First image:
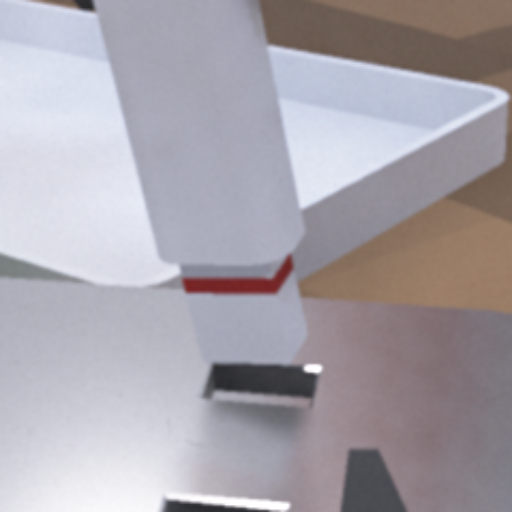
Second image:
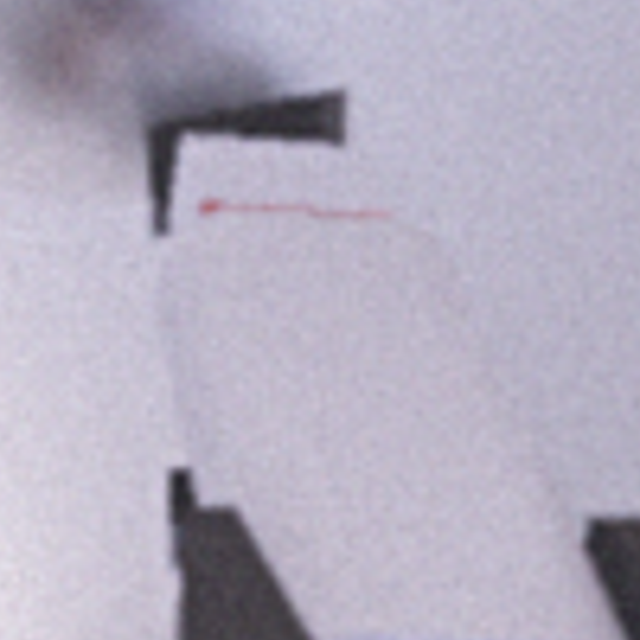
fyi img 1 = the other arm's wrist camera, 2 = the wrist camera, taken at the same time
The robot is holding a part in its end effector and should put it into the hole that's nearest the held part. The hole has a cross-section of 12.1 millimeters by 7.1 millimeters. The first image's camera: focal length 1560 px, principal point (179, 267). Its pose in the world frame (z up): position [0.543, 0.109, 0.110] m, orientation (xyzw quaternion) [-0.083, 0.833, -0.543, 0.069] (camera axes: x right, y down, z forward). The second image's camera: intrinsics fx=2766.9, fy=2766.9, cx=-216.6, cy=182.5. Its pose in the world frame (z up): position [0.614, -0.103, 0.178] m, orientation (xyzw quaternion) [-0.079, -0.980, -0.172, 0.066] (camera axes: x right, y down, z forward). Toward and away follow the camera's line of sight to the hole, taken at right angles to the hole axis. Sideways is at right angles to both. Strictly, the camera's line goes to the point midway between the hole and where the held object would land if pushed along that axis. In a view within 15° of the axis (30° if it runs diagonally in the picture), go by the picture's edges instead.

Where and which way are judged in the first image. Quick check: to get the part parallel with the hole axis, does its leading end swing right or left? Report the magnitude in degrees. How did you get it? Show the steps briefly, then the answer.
Leading end at (255, 350)
30 mm back along its center line: (198, 101)
If it were straight, that would be at (247, 102)
The difference has a component of 48.9 px left
At about 9.85 px/mm, that's 48.9 / 9.85 = 5.0 mm
Its tail end leans asin(5.0 / 30) = 10° that way, so its leading end points right
Answer: 10 degrees left
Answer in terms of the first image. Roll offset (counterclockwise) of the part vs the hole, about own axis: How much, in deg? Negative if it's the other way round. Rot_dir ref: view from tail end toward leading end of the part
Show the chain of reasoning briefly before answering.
Across its leading end, its midline runs from (214, 348) to (297, 351)
Matched to the hole, that would run from (211, 353) to (299, 346)
So it's rolled about 11° clockwise
Answer: -11
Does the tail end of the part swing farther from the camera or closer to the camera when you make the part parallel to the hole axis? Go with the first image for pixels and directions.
closer
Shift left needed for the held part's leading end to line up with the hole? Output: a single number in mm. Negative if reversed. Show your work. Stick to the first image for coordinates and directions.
Leading end at (255, 350), hole at (259, 382)
Gap along the axis ≈ 3.8 mm
Pushed straight in, it lands at (256, 378)
Its miss has a component of 3.3 px left
Scale that way ≈ 8.96 px/mm
Offset = 3.3 / 8.96 = 0.4 mm
Answer: -0.4
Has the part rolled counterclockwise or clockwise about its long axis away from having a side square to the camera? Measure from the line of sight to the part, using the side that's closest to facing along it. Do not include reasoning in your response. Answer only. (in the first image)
clockwise
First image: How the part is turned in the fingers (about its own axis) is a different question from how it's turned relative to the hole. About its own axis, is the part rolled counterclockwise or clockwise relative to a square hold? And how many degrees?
3 degrees clockwise
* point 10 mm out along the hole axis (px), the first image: (257, 306)
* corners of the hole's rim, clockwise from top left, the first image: (212, 360), (318, 368), (309, 405), (200, 396)
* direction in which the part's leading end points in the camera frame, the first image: [0.21, 0.87, 0.45]
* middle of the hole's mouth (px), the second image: (251, 162)
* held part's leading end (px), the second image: (264, 183)
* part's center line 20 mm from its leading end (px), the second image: (323, 353)
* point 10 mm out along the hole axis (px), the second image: (308, 239)
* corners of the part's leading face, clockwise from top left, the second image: (185, 135), (357, 147), (341, 229), (172, 217)
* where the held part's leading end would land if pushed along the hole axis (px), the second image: (243, 154)
